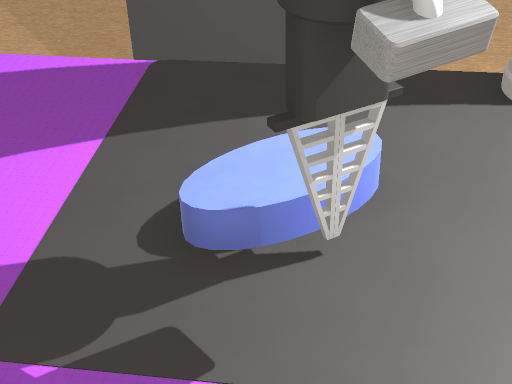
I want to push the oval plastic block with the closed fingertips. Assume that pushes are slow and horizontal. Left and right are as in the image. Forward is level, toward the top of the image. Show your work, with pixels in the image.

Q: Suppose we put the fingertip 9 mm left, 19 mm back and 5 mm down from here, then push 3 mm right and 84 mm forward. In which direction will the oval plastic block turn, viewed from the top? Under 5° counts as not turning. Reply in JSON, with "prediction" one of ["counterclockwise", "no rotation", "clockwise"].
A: Center of mass: (285, 184)
Path: (320, 260) to (316, 187)
Looking along the push, its line passes 23 mm right of the center of mass.
Pushing on the right turns it counterclockwise.
Answer: {"prediction": "counterclockwise"}
